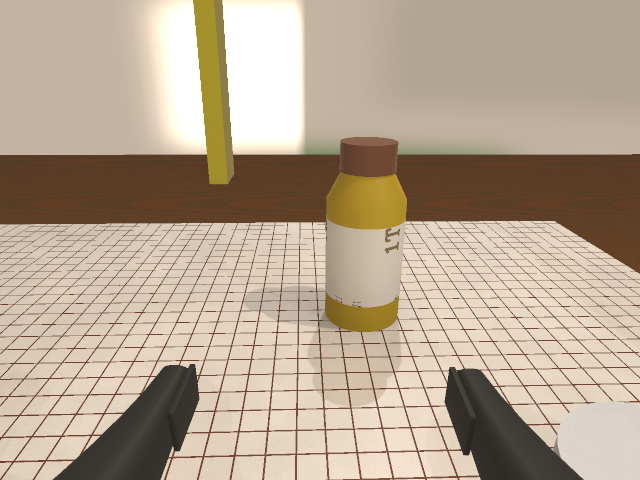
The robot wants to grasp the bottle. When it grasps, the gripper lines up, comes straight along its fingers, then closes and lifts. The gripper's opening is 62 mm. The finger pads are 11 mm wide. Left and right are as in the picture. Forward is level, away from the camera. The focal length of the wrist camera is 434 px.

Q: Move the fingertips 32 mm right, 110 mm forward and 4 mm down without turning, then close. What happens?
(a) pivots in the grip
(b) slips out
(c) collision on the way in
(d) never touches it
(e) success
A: b
